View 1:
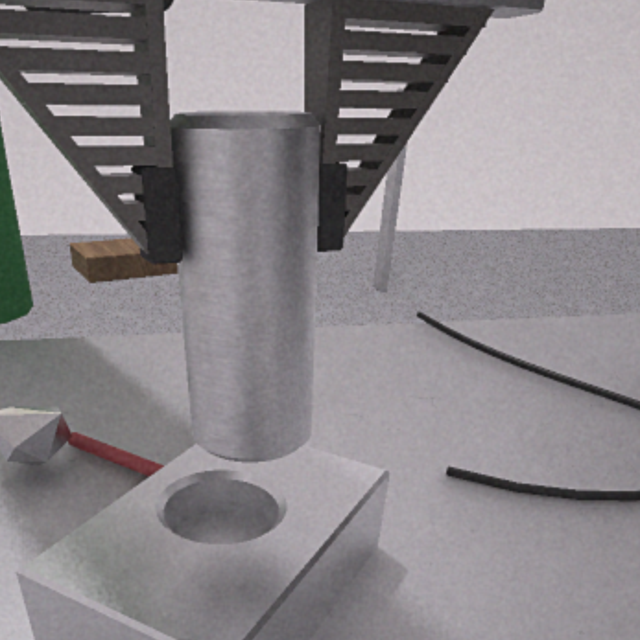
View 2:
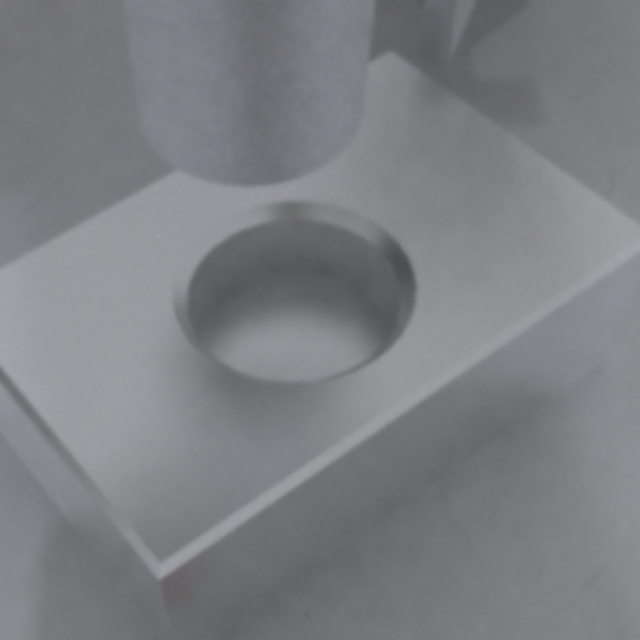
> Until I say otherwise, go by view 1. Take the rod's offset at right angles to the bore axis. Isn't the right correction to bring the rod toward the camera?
No
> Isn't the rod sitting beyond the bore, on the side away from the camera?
No
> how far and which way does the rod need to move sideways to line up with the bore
8.1 mm left
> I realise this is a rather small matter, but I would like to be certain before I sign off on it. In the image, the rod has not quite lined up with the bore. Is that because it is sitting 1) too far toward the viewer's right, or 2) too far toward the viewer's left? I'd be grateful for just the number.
1
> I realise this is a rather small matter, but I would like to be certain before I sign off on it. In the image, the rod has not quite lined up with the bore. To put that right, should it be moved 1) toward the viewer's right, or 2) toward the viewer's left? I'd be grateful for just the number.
2
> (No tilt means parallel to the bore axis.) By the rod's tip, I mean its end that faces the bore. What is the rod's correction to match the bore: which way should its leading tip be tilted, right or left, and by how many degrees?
Left, 2 degrees
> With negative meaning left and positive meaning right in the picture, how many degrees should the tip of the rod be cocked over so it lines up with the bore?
-2°
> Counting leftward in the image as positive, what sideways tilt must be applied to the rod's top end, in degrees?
-2°
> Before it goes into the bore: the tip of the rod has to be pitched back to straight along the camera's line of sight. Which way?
Away from the lens
